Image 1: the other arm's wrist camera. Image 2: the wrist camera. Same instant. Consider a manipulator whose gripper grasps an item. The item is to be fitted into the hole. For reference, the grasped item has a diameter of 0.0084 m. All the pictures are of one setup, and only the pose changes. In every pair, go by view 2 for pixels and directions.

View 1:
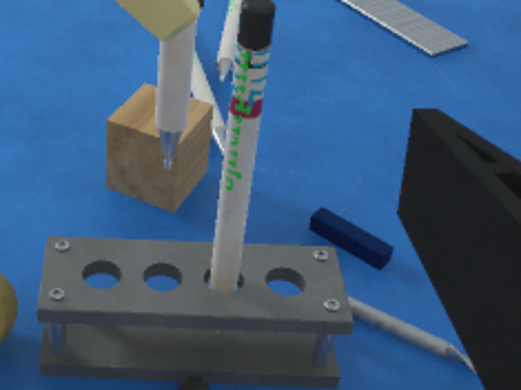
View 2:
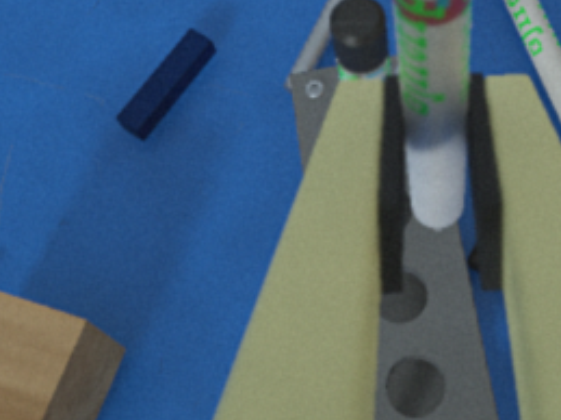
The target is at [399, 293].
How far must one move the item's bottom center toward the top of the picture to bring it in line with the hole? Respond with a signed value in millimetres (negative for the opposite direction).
-0.3
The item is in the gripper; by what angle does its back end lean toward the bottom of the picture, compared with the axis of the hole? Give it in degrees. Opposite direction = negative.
0

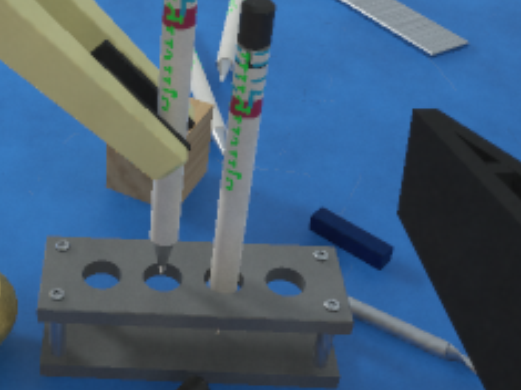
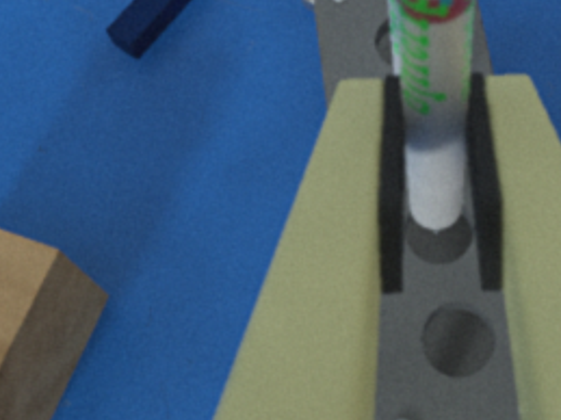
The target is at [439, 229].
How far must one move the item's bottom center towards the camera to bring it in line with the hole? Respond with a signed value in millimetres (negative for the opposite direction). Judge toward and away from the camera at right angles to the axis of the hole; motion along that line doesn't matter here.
-0.5
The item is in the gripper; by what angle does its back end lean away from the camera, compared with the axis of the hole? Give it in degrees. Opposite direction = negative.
0
